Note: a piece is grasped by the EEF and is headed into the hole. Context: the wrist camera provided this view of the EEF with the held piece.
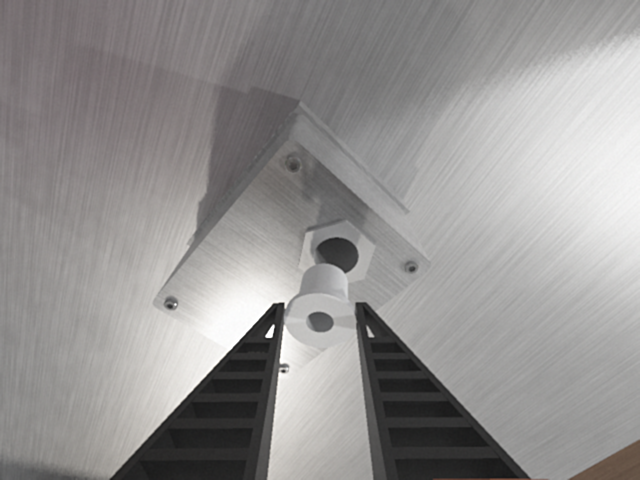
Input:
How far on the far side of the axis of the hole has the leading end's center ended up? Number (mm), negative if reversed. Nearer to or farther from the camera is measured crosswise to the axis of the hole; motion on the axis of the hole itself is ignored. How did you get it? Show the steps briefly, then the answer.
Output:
Leading end at (324, 282), hole at (336, 257)
Gap along the axis ≈ 7.4 mm
Pushed straight in, it lands at (324, 269)
Its miss has a component of 11.7 px away from the camera
Scale that way ≈ 2.59 px/mm
Offset = 11.7 / 2.59 = 4.5 mm
Answer: 4.5
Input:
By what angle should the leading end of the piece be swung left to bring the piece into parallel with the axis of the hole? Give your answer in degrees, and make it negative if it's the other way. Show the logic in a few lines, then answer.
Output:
Leading end at (324, 282)
10 mm back along its center line: (322, 304)
If it were straight, that would be at (325, 304)
The difference has a component of 3.1 px left
At about 3.56 px/mm, that's 3.1 / 3.56 = 0.9 mm
Its tail end leans asin(0.9 / 10) = 5° that way, so its leading end points right
Answer: 5
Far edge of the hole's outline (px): (336, 275)
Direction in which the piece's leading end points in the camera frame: [0.08, -0.51, 0.86]
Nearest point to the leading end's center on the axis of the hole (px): (337, 270)
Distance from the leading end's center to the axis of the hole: 6.1 mm
